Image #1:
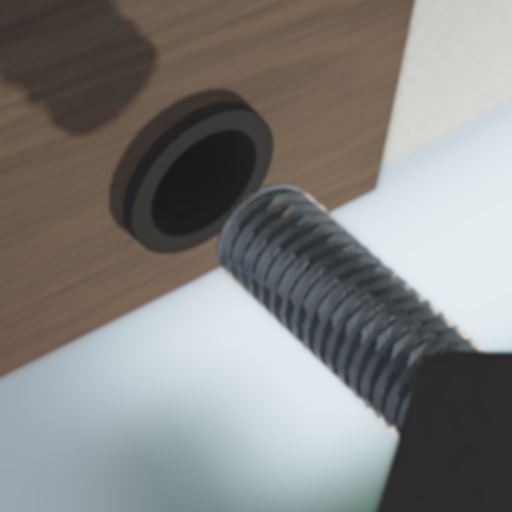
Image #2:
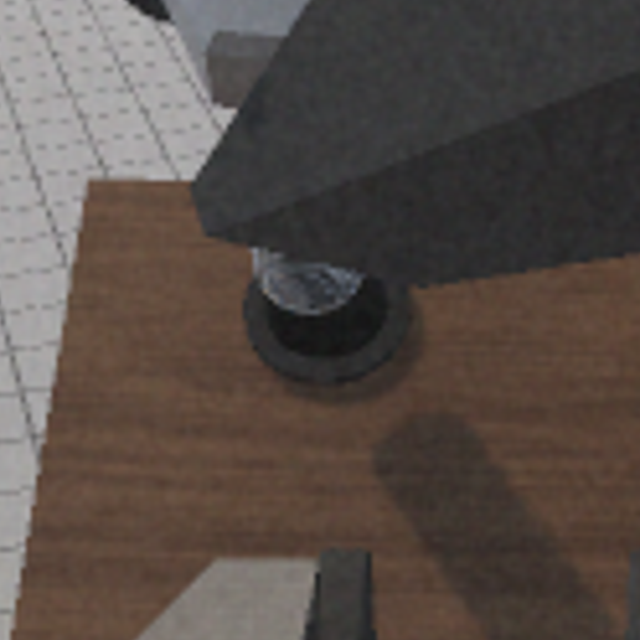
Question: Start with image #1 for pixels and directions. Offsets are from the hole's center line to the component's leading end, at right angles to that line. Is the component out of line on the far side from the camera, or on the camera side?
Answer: On the far side from the camera, 0.7 mm.
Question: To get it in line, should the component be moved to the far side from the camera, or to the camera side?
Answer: To the camera side, 0.7 mm.
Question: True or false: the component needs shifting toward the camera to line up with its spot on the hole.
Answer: True
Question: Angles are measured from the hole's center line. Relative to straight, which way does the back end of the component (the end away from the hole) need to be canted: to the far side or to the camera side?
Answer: Far side
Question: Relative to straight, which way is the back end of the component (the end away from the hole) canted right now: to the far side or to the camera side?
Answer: Camera side
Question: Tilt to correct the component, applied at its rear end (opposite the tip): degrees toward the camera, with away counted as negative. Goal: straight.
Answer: -10°
